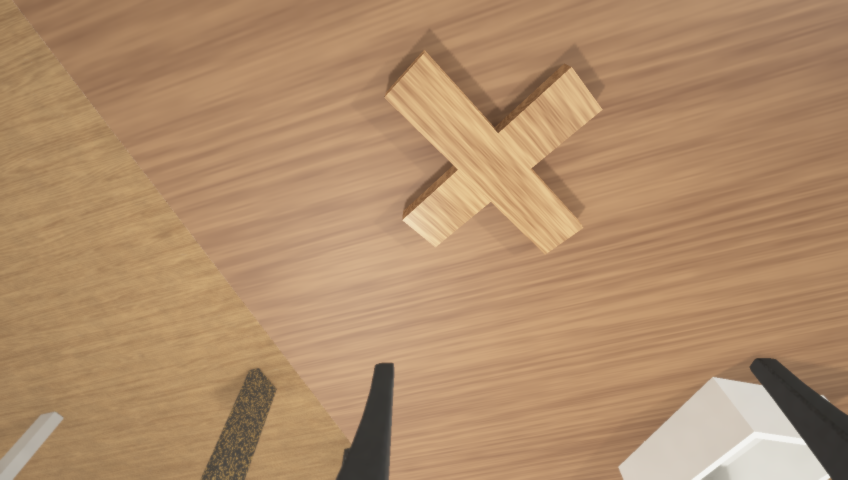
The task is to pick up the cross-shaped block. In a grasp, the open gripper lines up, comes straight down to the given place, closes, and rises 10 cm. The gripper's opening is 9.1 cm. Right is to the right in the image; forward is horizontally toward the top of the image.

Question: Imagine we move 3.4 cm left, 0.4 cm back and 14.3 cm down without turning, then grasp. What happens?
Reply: A finger hits the cross-shaped block on the way in.

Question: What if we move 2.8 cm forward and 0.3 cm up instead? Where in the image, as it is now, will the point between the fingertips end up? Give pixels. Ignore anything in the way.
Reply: (607, 289)

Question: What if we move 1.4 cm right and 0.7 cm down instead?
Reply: (616, 342)

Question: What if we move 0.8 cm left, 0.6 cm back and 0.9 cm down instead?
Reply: (529, 354)
